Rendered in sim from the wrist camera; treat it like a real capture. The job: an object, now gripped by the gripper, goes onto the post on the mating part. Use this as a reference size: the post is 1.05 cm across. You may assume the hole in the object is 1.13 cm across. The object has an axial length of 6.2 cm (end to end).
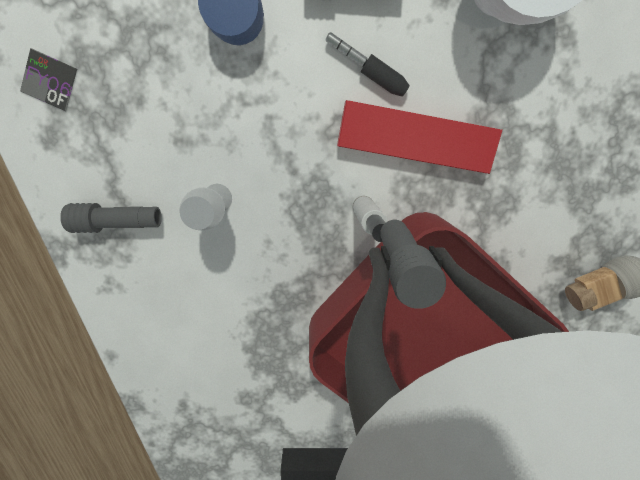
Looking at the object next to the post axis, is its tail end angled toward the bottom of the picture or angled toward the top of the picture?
Down
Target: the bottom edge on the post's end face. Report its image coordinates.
[381, 242]
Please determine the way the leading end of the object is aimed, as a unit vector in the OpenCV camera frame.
[0.00, -0.37, 0.93]
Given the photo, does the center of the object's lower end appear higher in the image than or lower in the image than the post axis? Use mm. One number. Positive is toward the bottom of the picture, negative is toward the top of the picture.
-0.7
